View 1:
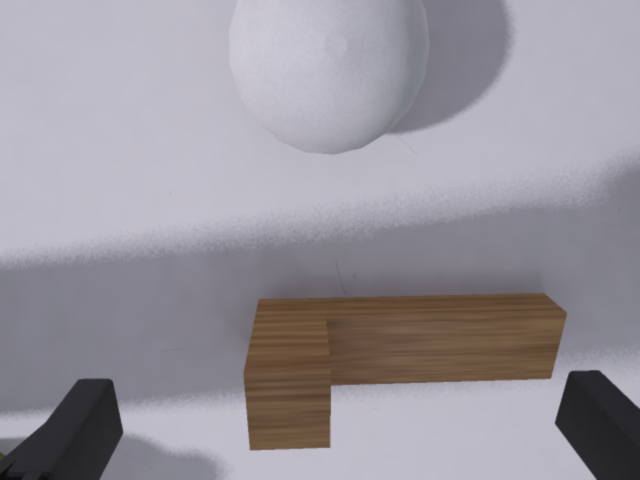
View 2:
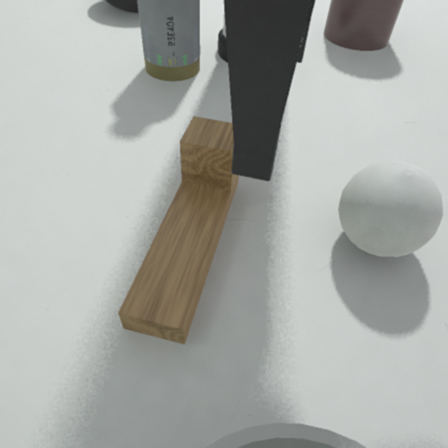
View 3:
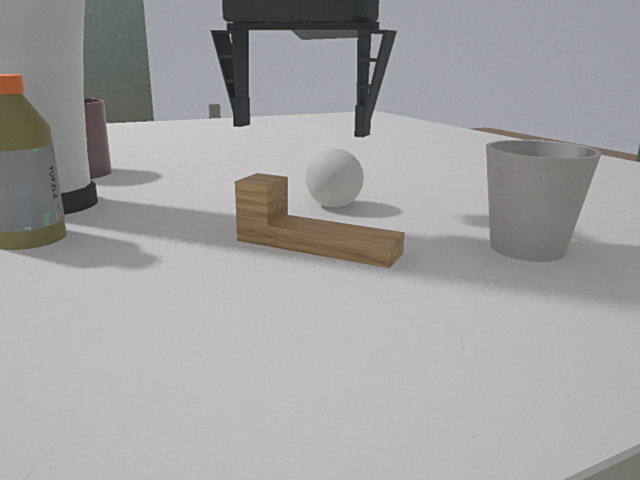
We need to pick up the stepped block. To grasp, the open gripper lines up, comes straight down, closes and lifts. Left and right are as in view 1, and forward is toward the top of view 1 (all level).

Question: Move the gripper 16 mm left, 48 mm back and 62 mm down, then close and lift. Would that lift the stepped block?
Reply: Yes.

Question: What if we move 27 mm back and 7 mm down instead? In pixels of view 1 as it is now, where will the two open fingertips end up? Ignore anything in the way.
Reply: [148, 464] and [524, 455]

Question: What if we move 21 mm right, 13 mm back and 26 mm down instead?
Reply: [231, 374] and [566, 369]

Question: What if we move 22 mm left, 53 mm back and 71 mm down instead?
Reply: [158, 384] and [395, 380]

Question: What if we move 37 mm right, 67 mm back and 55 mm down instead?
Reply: [290, 432] and [533, 426]

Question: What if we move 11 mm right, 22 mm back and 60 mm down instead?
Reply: [222, 337] and [486, 334]

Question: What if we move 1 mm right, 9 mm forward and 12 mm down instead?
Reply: [136, 343] and [544, 338]
